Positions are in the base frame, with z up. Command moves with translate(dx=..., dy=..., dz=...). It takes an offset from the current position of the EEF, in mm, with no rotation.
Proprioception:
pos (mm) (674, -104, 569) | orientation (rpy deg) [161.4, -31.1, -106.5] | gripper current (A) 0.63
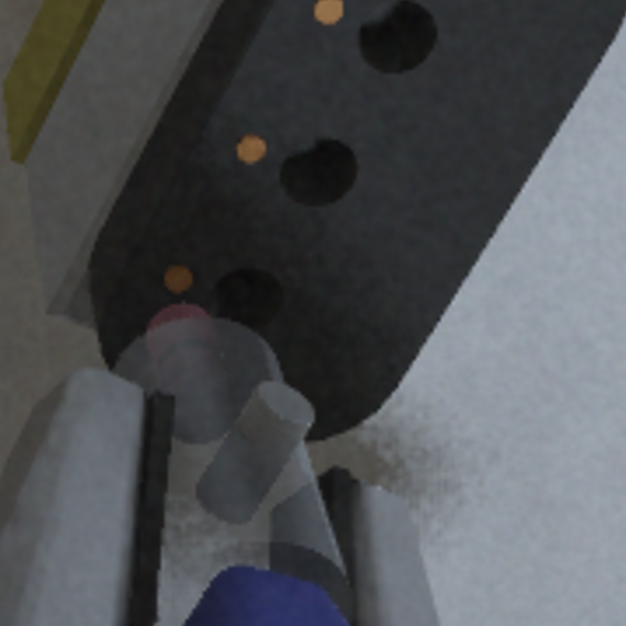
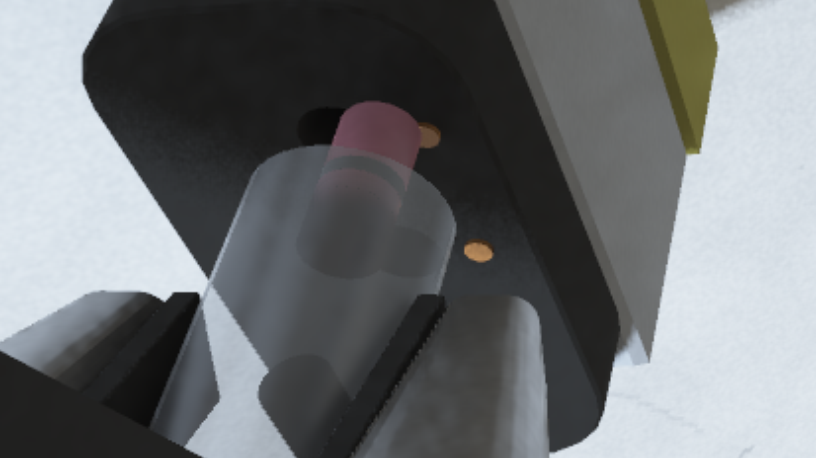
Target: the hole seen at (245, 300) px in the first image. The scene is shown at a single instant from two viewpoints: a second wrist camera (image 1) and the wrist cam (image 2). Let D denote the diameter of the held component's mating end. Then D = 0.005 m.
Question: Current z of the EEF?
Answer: 569
